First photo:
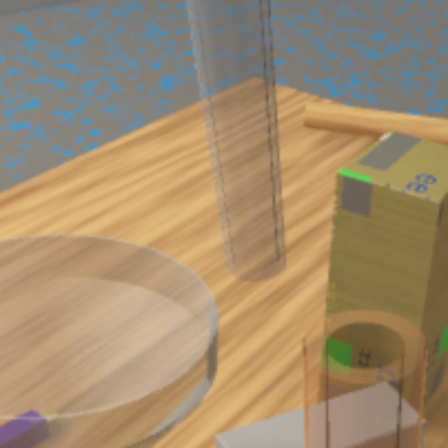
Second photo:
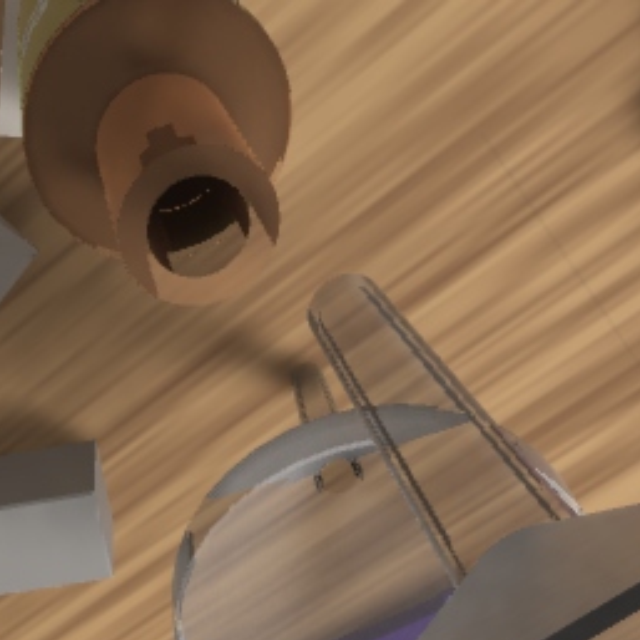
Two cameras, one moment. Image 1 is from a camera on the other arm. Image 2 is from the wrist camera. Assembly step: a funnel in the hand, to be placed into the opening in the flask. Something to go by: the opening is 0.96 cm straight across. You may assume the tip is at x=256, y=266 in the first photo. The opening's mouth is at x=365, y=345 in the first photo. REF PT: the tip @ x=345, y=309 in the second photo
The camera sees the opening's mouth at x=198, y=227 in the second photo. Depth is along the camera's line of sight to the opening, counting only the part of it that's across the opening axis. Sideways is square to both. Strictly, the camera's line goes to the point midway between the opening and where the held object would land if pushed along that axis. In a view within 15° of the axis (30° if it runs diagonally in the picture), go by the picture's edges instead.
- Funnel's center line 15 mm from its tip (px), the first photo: x=243, y=140
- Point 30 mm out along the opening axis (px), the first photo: x=371, y=103
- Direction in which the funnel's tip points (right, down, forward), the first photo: [0.01, 0.77, 0.64]
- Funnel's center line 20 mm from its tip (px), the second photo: x=415, y=410
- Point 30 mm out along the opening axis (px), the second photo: x=251, y=352
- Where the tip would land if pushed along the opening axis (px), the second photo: x=319, y=268
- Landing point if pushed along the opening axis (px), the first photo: x=261, y=343
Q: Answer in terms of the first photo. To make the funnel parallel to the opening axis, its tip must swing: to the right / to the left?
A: Left
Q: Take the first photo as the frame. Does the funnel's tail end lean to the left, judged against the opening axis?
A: Yes
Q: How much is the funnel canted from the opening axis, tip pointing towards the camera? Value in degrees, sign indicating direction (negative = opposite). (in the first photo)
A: 0
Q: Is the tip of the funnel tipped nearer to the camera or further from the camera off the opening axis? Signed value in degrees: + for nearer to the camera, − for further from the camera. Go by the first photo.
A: 0
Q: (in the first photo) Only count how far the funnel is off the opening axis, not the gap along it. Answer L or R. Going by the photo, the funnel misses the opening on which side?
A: L
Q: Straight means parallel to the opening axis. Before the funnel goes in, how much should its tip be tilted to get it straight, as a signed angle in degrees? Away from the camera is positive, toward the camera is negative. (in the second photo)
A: +2°
